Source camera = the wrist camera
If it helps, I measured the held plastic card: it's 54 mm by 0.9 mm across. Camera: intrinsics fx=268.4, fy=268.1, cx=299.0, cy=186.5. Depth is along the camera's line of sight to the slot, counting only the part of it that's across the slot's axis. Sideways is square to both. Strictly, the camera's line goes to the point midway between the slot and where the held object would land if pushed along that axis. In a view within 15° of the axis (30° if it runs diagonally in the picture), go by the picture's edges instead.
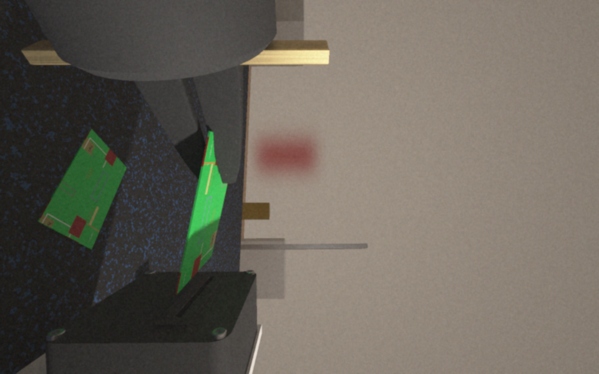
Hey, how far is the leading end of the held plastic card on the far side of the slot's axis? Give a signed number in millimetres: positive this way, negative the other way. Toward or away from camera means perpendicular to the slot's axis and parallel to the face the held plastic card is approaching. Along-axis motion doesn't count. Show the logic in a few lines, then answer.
Tip at [196, 272], slot at [197, 292]
Gap along the axis ≈ 14.2 mm
Pushed straight in, it lands at [196, 294]
Its miss has a component of 1.5 px closer to the camera
Scale that way ≈ 0.65 px/mm
Offset = 1.5 / 0.65 = 2.3 mm
=> -2.3

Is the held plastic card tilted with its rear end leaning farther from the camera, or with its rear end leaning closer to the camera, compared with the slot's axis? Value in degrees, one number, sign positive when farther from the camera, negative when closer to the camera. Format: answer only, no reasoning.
-9
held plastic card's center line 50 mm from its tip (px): [212, 194]
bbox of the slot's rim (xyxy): [174, 276, 214, 316]
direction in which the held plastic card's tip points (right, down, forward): [-0.24, 0.96, 0.11]
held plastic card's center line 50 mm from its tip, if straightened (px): [194, 191]
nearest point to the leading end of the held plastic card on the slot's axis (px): [197, 270]
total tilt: 15°
